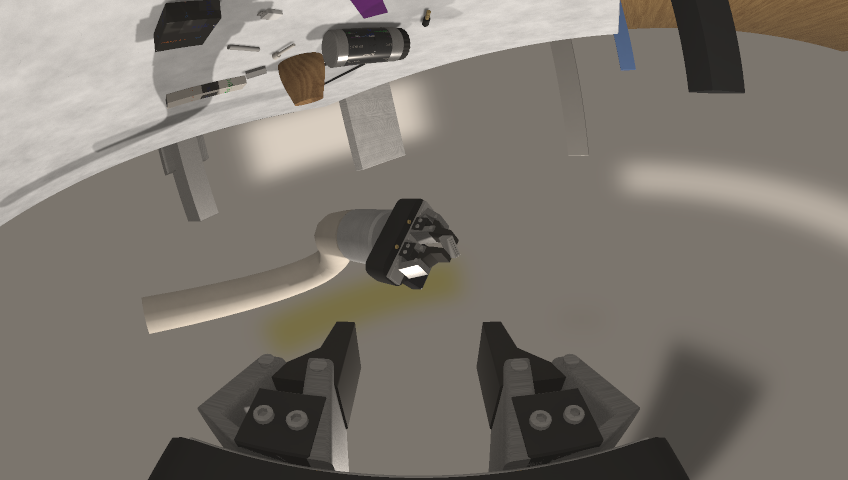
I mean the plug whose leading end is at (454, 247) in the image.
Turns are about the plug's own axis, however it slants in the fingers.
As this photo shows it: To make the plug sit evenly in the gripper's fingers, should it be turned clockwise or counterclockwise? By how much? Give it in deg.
Counterclockwise, 29°

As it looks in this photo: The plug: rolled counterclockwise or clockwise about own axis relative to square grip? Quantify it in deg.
Clockwise, 29°

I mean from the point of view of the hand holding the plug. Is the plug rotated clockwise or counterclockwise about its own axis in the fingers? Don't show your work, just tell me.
Counterclockwise
